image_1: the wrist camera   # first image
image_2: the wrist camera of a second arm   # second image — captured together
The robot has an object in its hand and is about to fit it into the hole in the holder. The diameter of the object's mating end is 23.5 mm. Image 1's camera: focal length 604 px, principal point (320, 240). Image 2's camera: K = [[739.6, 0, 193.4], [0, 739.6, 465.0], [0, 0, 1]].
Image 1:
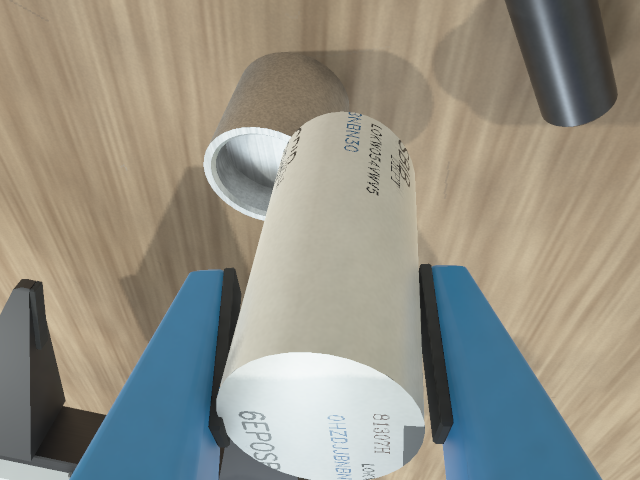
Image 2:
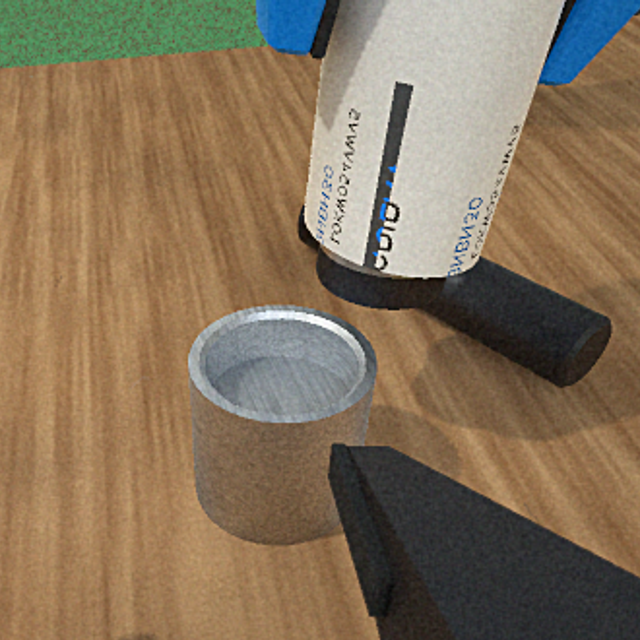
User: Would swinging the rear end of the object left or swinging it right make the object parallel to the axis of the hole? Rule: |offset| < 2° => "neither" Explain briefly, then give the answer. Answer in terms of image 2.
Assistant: Leading end at (378, 279)
30 mm back along its center line: (415, 107)
If it were straight, that would be at (404, 112)
The difference has a component of 11.5 px right
At about 6.51 px/mm, that's 11.5 / 6.51 = 1.8 mm
Its rear end leans asin(1.8 / 30) = 3° that way, so its leading end points left
Answer: left
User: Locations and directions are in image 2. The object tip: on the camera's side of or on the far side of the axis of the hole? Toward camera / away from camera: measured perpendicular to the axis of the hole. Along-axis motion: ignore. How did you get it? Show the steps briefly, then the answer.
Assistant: Image 2: leading end at (378, 279), hole at (281, 359)
Image 1: leading end at (349, 156), hole at (265, 178)
Let g be the gap along the axis, d the offset away from image 2's camera, and s the offset to the right in image 2
s ≈ 15.4 mm
In image 2 it looks 15.3 mm out along the axis: 0.79 g + 0.62 d - 0.05 s = 15.3
In image 1 it looks -11.3 mm out along the axis: 0.72 g - 0.69 d + 0.02 s = -11.3
Solving: g = 3.9 mm, d = 20.9 mm
Answer: far side
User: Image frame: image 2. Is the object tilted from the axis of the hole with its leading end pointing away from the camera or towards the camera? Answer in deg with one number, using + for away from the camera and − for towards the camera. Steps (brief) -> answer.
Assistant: If it were straight, the object would be seen about 58° from end-on
It's seen about 64° from end-on
Its rear end leans 64 - 58 = 6° away from the camera, so its leading end points towards the camera
Answer: -6
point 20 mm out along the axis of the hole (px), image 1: (244, 237)
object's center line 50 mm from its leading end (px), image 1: (329, 338)
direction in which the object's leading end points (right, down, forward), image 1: [0.10, -0.71, 0.70]
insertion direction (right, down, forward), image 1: [0.19, -0.75, 0.64]
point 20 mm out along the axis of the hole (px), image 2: (287, 256)
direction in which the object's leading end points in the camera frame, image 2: [-0.03, 0.75, 0.67]
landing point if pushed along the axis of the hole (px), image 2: (375, 297)
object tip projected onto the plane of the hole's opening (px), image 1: (352, 145)
